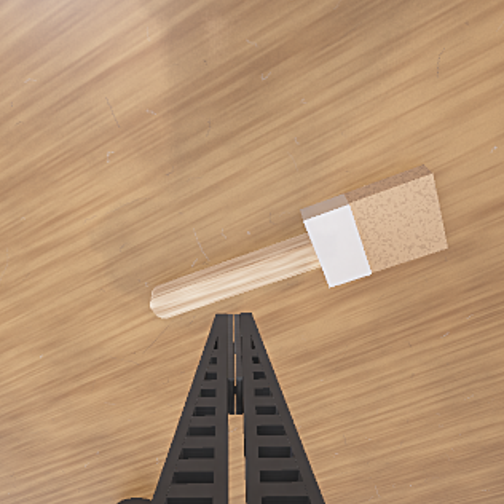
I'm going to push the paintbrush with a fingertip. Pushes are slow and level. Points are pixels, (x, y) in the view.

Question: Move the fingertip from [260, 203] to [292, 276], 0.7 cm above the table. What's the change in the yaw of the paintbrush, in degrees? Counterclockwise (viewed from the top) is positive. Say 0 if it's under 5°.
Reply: 23
